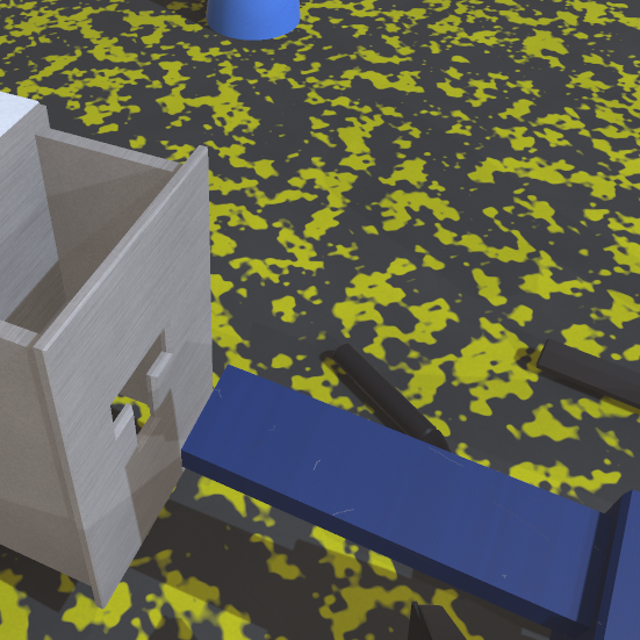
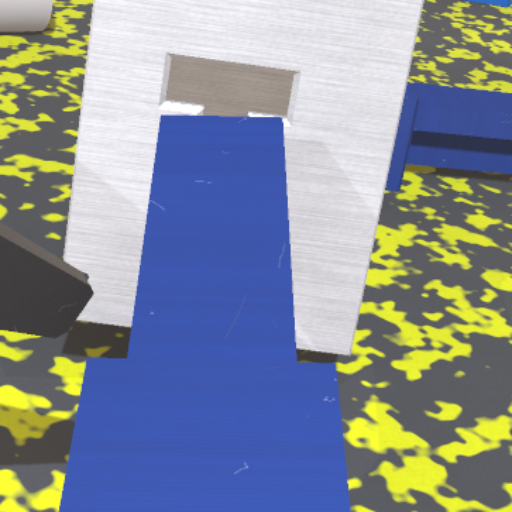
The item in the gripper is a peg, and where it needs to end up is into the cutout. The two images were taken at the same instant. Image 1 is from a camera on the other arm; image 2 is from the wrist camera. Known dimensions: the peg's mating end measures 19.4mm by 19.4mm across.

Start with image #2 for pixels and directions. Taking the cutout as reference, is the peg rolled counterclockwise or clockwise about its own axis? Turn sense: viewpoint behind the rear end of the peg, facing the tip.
counterclockwise
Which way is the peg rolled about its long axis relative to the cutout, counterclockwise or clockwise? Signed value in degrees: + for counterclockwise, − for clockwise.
+7
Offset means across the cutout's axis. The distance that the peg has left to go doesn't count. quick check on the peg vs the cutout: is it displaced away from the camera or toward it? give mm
away from the camera, 2.9 mm
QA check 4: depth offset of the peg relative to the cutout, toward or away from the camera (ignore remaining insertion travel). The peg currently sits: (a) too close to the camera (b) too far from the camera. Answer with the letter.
b
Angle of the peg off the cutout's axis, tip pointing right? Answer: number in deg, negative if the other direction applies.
+1
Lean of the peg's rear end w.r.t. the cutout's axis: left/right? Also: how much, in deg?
left, 1 deg
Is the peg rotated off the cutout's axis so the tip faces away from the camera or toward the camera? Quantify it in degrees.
toward, 4 deg
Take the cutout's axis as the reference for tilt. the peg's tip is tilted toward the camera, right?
yes
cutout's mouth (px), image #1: [146, 399]
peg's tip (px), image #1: [205, 431]
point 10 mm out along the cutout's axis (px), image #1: [193, 417]
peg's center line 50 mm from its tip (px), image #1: [468, 542]
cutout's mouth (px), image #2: [223, 125]
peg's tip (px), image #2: [220, 170]
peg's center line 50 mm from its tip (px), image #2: [213, 354]
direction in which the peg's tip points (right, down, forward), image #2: [0.01, -0.41, 0.91]
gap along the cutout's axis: 12.4 mm
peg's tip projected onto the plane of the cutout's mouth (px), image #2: [221, 140]
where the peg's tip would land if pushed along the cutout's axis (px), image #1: [147, 409]
